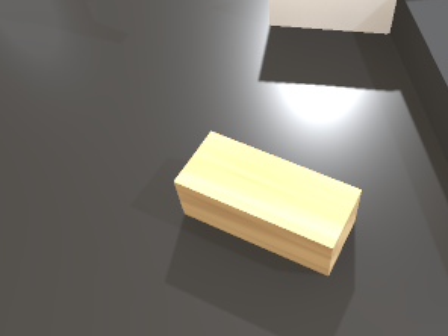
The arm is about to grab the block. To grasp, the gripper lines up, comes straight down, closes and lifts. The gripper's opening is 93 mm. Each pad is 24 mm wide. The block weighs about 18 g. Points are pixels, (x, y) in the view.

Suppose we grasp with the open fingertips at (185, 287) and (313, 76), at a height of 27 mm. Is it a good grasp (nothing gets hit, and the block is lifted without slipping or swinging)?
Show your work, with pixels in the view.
Way in: clear.
Between the pads: nothing. They close 6 mm short of it.
Answer: No.
